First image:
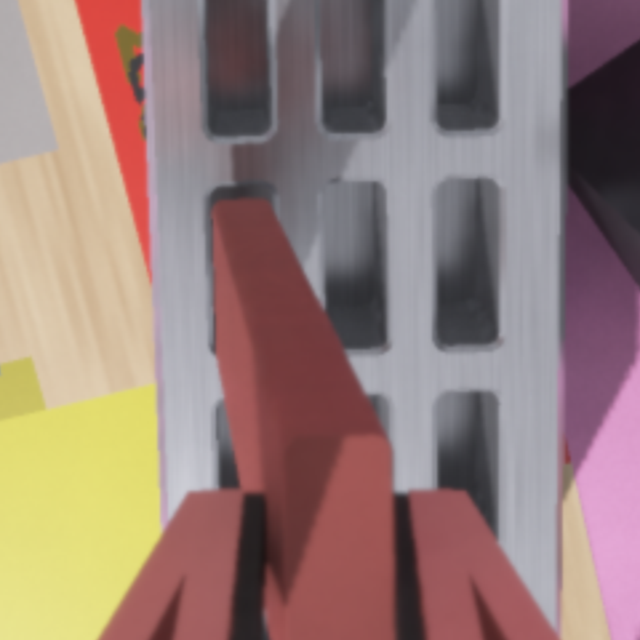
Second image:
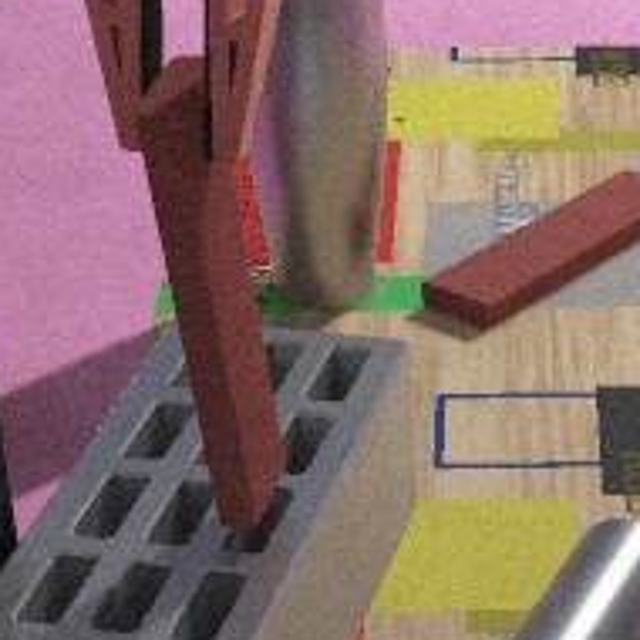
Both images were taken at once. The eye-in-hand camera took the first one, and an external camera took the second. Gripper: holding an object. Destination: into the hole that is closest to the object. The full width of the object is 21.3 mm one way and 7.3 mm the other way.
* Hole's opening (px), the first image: (243, 271)
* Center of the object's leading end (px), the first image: (244, 284)
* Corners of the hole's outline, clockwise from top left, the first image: (208, 187), (273, 185), (277, 353), (214, 355)
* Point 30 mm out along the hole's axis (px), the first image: (246, 358)
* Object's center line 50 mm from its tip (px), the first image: (287, 423)
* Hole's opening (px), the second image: (256, 518)
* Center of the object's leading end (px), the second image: (253, 494)
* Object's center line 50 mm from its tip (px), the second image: (207, 258)
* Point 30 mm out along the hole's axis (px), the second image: (243, 377)
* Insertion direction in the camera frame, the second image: [0.02, 0.81, 0.59]
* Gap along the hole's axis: 5.3 mm
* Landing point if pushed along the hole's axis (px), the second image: (256, 518)
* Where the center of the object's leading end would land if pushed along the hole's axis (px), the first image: (243, 271)
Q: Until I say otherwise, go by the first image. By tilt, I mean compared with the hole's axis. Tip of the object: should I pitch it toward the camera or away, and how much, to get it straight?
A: Toward, 4°
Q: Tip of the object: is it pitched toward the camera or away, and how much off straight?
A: Away, 4°
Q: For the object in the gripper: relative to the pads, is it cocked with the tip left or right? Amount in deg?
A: Left, 7 degrees
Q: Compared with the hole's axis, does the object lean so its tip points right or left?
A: Left
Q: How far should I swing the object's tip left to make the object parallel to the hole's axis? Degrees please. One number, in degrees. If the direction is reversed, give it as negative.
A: -4
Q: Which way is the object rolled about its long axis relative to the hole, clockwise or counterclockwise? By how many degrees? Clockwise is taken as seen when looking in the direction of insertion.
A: 0 degrees
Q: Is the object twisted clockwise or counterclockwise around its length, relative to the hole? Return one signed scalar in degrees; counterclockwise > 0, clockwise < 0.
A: 0
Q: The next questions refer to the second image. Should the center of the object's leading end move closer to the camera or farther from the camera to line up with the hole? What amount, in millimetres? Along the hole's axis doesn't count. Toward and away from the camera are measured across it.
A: 0.0 mm
